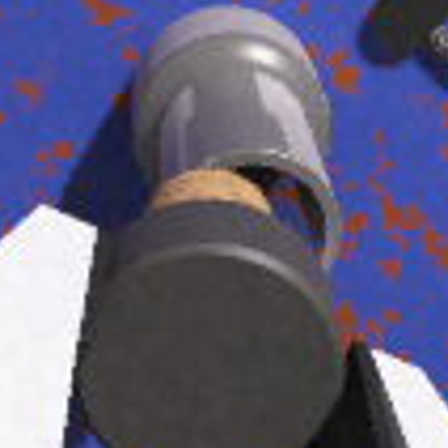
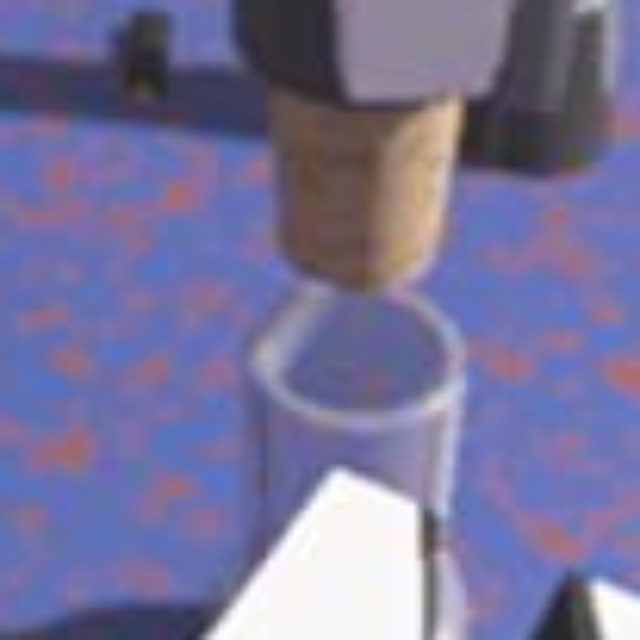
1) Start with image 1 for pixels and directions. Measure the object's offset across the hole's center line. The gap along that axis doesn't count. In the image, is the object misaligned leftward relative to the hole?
Yes
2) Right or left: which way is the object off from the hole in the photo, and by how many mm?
Left, 6.8 mm
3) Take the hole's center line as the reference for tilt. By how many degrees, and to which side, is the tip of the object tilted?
3° to the right
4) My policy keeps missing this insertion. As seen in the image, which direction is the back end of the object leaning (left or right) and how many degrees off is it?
Left, 3 degrees
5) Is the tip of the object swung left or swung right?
It's swung right.
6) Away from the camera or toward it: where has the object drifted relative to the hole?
Toward it
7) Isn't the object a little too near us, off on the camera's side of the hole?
Yes
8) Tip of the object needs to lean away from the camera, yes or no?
No
